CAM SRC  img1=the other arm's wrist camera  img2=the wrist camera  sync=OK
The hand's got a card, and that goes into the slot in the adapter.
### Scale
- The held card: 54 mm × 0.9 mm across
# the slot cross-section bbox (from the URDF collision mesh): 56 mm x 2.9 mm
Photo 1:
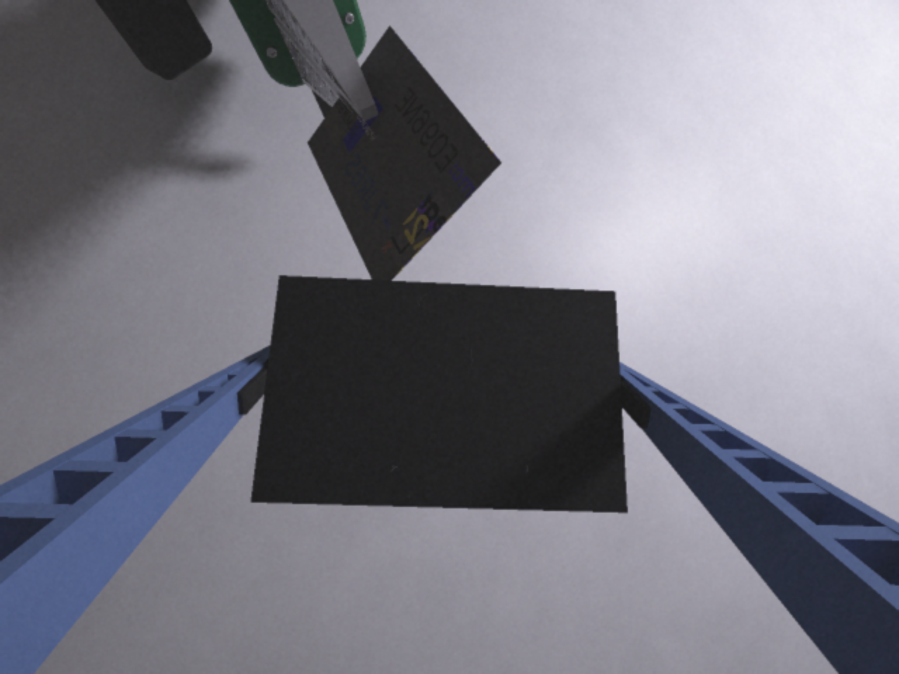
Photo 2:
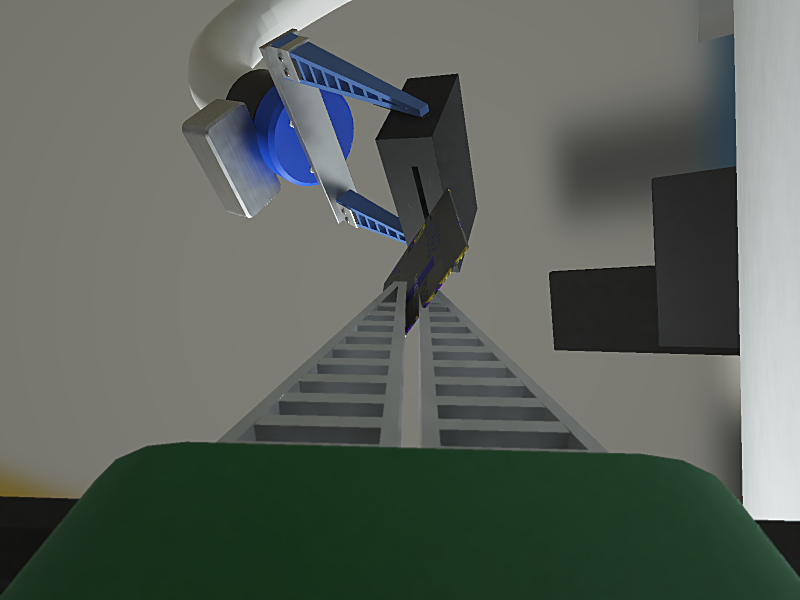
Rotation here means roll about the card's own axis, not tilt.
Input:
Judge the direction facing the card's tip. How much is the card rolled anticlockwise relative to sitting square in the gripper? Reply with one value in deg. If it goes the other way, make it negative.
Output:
32
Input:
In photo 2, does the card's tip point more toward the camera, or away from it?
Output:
Away
